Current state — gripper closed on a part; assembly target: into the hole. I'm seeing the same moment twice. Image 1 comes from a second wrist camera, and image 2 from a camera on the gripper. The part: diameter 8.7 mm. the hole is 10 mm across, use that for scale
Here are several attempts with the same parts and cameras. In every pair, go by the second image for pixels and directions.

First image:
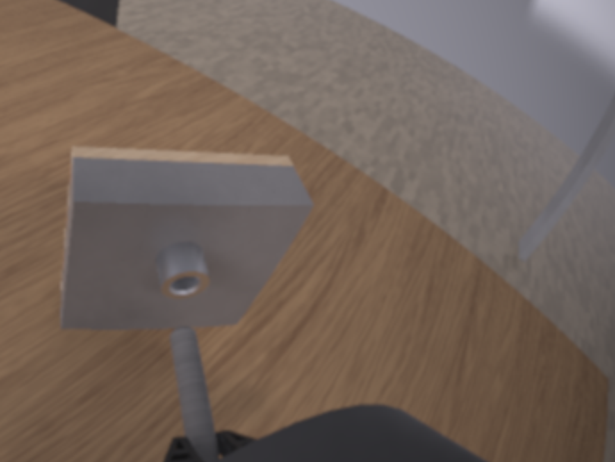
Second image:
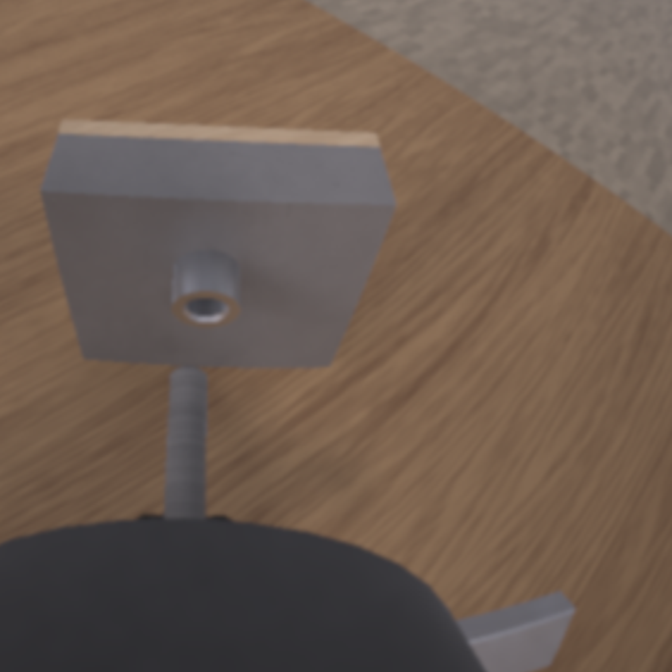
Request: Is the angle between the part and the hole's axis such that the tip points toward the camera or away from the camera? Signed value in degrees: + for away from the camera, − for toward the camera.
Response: 2
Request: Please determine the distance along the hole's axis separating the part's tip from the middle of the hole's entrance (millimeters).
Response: 17.2

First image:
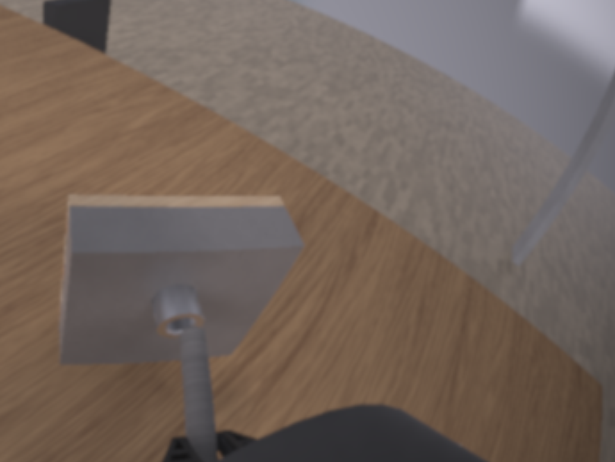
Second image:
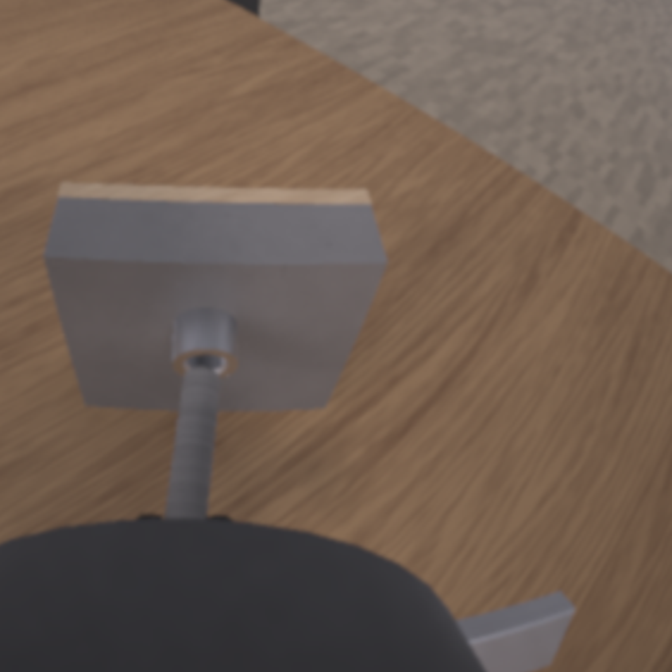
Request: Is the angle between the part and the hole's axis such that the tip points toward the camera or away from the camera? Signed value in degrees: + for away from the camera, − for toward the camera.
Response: 0
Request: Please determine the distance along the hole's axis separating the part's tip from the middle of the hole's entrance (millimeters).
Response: 9.0

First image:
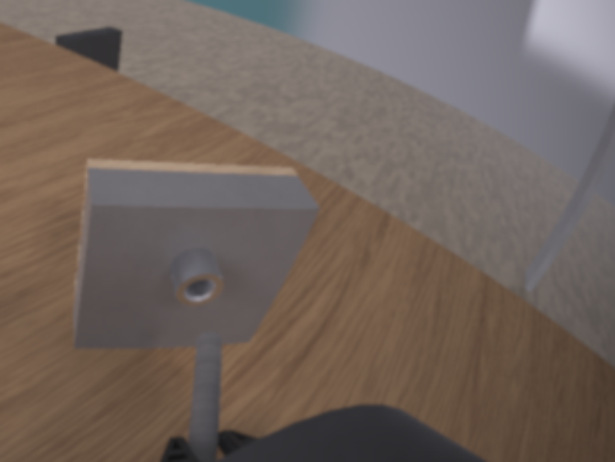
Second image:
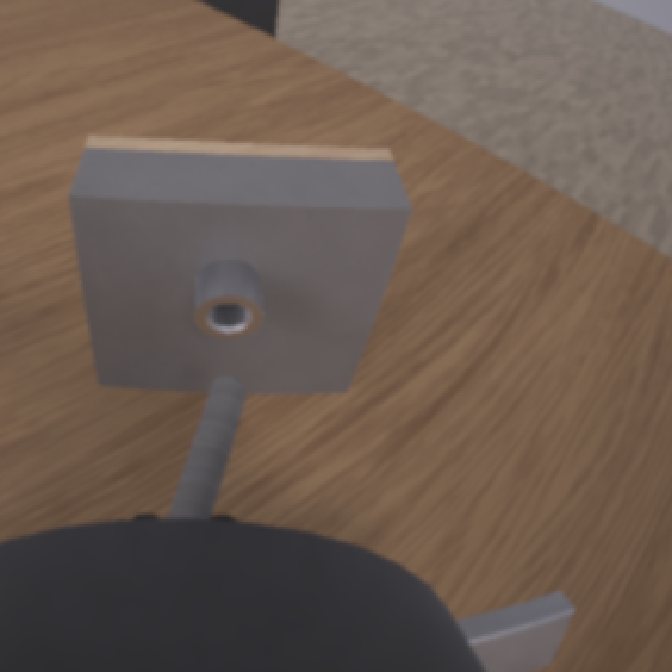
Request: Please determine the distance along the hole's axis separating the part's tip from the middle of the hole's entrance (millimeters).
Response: 17.2

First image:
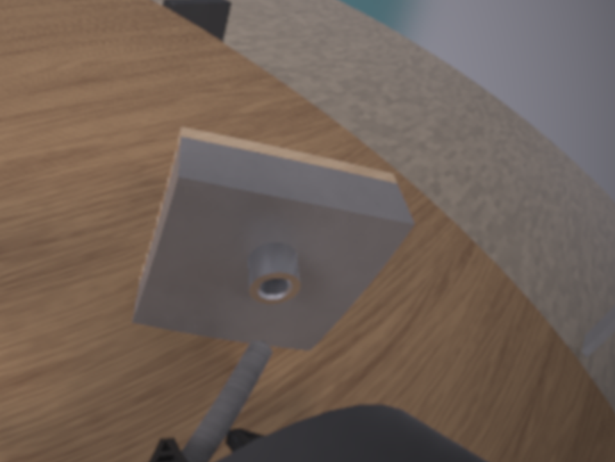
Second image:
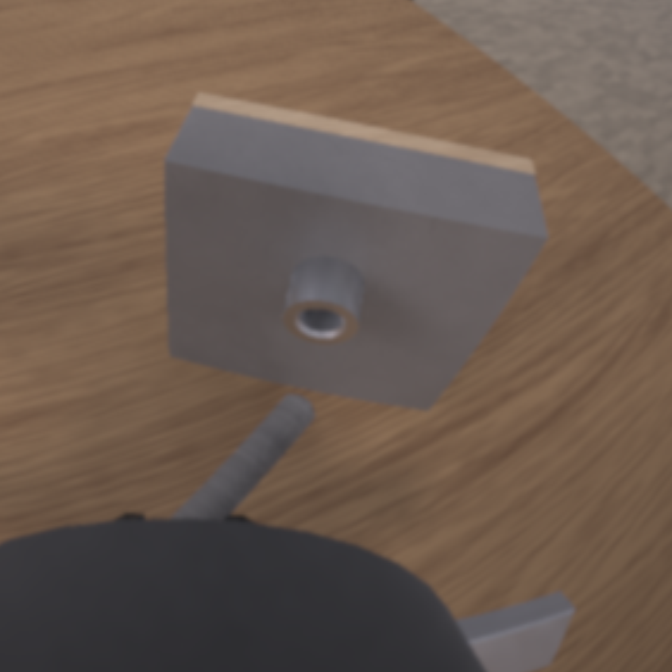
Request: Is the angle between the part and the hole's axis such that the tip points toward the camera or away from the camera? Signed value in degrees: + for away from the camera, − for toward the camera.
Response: 1
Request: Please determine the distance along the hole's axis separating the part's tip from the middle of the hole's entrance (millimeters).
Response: 14.0
